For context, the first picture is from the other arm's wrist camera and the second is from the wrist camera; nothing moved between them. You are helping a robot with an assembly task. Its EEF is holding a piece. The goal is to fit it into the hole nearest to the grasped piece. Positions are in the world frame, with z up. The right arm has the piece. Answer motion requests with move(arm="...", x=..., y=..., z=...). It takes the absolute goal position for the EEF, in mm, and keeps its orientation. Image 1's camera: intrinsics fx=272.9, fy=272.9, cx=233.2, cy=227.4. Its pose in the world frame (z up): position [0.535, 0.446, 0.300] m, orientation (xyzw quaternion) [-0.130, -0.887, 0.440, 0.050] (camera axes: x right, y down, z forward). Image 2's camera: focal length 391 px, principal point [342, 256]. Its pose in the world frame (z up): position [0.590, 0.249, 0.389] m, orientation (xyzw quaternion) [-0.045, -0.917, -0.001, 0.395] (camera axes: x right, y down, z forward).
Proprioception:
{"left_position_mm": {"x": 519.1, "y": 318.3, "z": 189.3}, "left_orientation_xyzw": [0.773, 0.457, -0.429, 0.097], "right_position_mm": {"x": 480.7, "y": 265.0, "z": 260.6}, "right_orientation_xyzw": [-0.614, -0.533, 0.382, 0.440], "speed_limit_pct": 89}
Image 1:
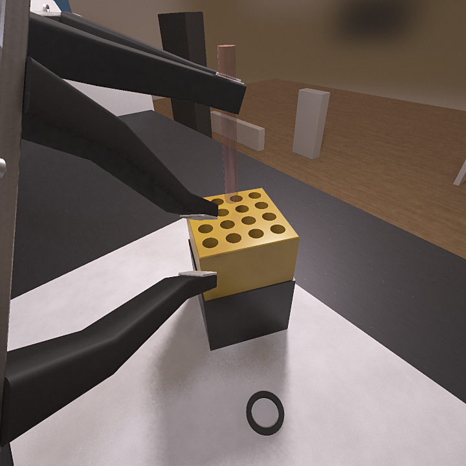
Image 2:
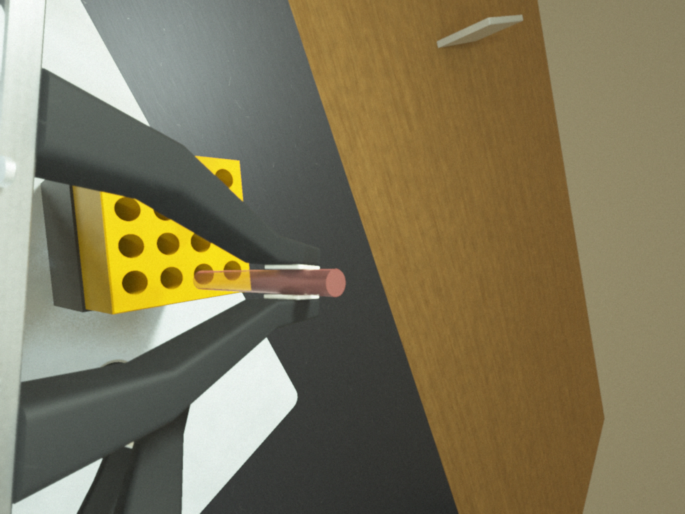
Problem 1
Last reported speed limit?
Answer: 89%

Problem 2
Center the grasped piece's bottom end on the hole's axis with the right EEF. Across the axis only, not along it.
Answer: move(arm="right", x=479.8, y=264.1, z=260.6)

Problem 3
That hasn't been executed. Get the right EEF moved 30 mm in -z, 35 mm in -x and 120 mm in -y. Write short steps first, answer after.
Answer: Now at {"x": 480.7, "y": 265.0, "z": 260.6}
Move by {"x": -35.0, "y": -120.0, "z": -30.0}
x: 480.7 - 35.0 = 445.7
y: 265.0 - 120.0 = 145.0
z: 260.6 - 30.0 = 230.6
Answer: move(arm="right", x=445.7, y=145.0, z=230.6)
